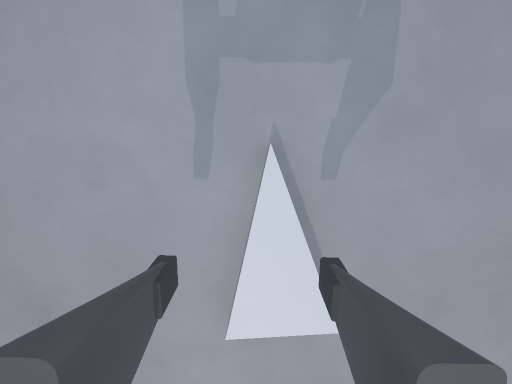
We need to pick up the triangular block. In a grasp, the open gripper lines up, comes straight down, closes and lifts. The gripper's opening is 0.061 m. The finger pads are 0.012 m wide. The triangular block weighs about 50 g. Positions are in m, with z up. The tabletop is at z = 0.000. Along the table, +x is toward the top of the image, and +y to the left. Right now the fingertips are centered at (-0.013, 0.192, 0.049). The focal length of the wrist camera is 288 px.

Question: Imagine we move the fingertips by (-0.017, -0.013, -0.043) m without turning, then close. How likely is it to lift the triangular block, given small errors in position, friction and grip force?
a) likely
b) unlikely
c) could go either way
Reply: a

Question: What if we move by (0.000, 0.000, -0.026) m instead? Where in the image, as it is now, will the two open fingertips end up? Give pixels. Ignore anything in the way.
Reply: (191, 247) and (308, 248)

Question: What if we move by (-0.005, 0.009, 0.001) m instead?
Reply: (157, 282) and (298, 284)

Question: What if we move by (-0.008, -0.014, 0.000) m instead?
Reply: (210, 287) and (350, 289)

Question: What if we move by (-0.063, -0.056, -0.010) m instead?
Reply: (298, 373) and (418, 375)

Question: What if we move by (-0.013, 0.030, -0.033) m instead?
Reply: (140, 263) and (250, 264)

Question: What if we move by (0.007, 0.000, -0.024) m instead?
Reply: (189, 235) and (309, 237)

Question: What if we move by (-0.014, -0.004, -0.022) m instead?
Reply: (199, 275) and (317, 276)

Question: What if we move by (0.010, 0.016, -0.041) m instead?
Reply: (168, 220) and (276, 221)
